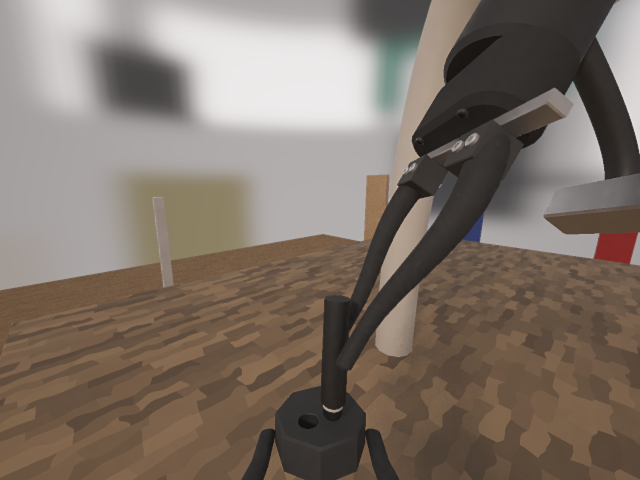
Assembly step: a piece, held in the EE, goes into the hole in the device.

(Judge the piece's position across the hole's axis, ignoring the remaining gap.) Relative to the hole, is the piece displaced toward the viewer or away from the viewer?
Toward the viewer
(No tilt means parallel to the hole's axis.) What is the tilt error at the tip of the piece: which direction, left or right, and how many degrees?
Left, 2°
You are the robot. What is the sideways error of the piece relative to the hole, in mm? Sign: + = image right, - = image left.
+12 mm
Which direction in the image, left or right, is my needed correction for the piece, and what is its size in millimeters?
Left, 12 mm
